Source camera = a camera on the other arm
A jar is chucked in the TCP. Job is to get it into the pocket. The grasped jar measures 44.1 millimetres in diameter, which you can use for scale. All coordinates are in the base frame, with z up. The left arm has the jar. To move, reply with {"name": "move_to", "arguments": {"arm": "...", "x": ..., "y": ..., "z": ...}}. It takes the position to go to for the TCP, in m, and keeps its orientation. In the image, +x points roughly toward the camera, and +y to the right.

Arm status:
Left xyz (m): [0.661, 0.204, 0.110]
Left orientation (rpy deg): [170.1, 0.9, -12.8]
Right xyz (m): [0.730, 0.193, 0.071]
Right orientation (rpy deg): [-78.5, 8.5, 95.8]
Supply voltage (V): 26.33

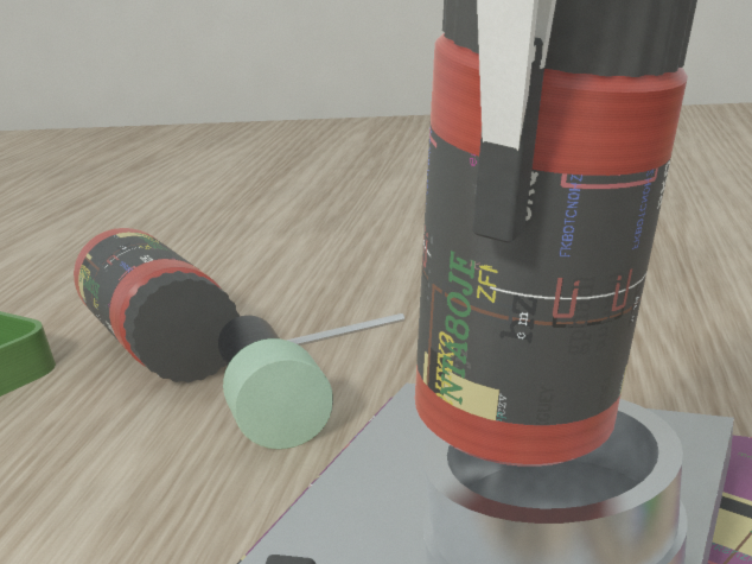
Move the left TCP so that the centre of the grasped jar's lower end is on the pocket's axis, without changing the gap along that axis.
{"name": "move_to", "arguments": {"arm": "left", "x": 0.656, "y": 0.211, "z": 0.110}}
